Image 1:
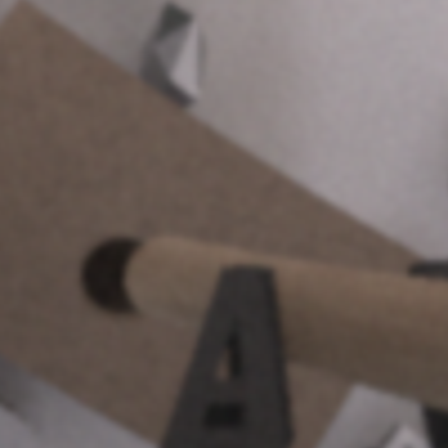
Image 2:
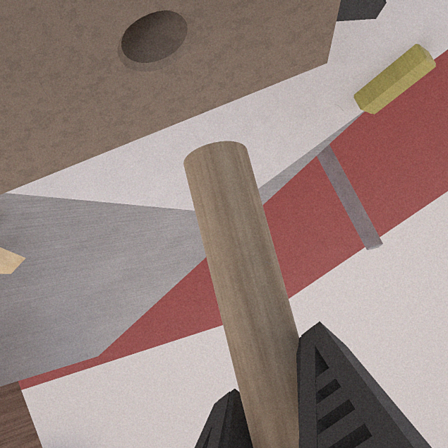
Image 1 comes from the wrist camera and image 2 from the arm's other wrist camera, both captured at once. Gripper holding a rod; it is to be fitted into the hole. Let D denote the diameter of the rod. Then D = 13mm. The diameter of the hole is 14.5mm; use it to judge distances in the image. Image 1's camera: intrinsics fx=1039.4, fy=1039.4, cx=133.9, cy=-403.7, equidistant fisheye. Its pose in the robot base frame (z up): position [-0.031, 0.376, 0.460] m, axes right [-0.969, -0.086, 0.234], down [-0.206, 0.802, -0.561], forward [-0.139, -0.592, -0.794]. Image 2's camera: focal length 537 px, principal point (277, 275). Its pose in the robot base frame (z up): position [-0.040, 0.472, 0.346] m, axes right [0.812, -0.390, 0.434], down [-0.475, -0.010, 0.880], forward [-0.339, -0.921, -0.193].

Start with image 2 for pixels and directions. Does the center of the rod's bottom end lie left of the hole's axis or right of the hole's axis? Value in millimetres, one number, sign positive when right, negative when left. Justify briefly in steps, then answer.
Tip at (215, 158), hole at (157, 42)
Gap along the axis ≈ 28.2 mm
Pushed straight in, it lands at (160, 44)
Its miss has a component of 1.6 px right
Scale that way ≈ 4.81 px/mm
Offset = 1.6 / 4.81 = 0.3 mm
Final answer: 0.3
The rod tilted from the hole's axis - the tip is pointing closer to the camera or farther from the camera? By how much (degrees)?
Farther, 1°
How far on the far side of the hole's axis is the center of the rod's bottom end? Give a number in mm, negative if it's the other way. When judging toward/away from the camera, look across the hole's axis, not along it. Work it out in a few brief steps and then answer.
Image 2: tip at (215, 158), hole at (157, 42)
Image 1: tip at (166, 276), hole at (123, 275)
Let g be the gap along the axis, d the offset away from image 2's camera, and s the offset to the right in image 2
s ≈ 0.3 mm
In image 2 it looks 23.0 mm out along the axis: 0.8 g + 0.6 d = 23.0
In image 1 it looks -0.9 mm across the axis (down is positive): -0.96 d - 0.28 s = -0.9
Solving: g = 28.1 mm, d = 0.8 mm
Final answer: 0.8
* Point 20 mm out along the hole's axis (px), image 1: (151, 280)
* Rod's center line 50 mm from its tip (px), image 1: (354, 325)
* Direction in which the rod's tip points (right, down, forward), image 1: [-0.38, 0.45, 0.81]
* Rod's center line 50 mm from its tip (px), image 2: (281, 409)
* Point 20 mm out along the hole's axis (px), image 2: (196, 122)
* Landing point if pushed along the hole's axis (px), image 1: (123, 270)
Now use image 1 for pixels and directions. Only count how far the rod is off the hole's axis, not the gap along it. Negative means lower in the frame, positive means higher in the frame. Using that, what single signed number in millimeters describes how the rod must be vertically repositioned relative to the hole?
-0.9 mm
